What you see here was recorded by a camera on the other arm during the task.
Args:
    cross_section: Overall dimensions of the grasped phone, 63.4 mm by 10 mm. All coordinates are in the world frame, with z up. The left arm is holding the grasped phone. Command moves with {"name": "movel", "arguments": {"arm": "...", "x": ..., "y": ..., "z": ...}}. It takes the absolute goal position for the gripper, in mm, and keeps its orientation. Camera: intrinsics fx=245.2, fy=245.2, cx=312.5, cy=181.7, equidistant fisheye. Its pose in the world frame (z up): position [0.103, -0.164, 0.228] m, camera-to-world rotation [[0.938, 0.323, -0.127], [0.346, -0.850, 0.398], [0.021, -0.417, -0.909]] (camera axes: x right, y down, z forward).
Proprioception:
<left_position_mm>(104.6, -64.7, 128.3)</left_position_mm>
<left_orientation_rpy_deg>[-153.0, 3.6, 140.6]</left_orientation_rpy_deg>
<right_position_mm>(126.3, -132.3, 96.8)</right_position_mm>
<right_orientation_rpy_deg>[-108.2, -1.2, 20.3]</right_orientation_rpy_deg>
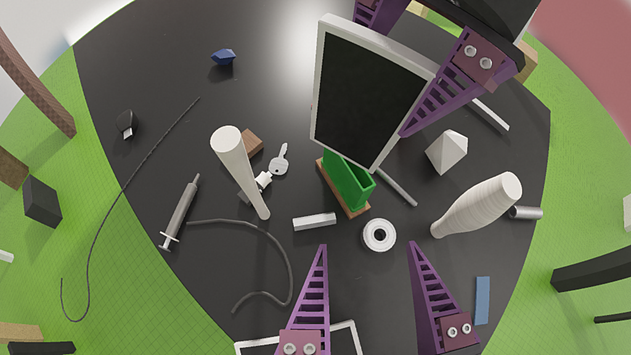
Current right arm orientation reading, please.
[-108.2, -1.2, 20.3]
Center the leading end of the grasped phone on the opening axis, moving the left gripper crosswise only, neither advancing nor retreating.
{"name": "movel", "arguments": {"arm": "left", "x": 112.0, "y": -59.2, "z": 128.3}}
